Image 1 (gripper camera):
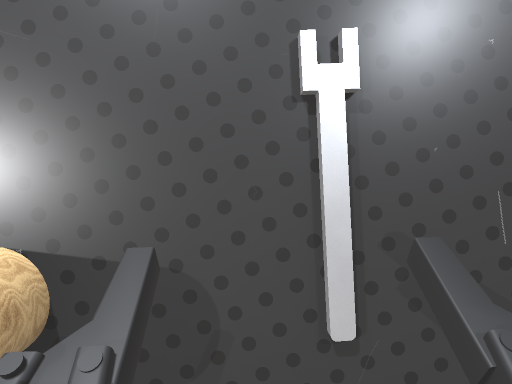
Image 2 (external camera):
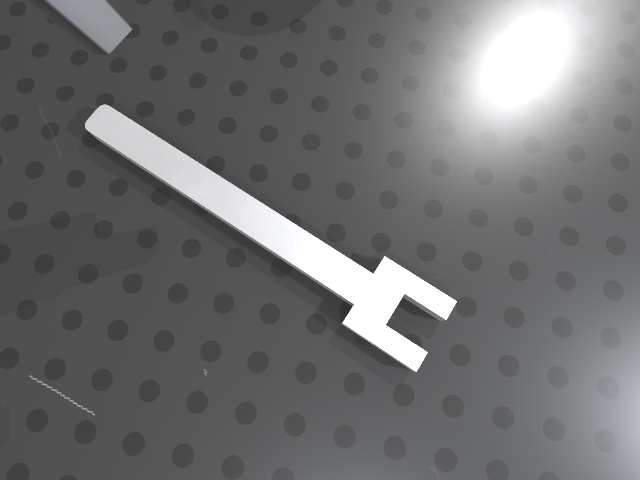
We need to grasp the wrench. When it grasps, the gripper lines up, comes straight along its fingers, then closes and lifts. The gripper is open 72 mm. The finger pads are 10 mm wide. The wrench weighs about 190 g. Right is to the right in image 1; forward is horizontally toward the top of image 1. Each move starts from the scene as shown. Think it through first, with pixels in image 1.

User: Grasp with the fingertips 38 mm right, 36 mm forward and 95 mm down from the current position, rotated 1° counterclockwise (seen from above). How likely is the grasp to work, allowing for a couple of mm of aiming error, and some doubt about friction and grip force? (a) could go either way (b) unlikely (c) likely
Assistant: Open fingertips: (271, 158) and (398, 152)
Their height above the table: 7 mm
Way in: clear.
The fingers overlap it by 5 mm from their tips.
Width at the pads: 14 mm
Once gripped, the pads press on it head-on.
Weight: about 190 g
Center of mass: (333, 172)
The pads can hold that.
Answer: c

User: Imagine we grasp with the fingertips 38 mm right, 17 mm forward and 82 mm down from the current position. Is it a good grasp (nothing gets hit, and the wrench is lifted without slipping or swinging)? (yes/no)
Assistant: Open fingertips: (272, 191) and (409, 187)
Their height above the table: 20 mm
Way in: clear.
Between the pads: nothing. They close 11 mm short of it.
Answer: no
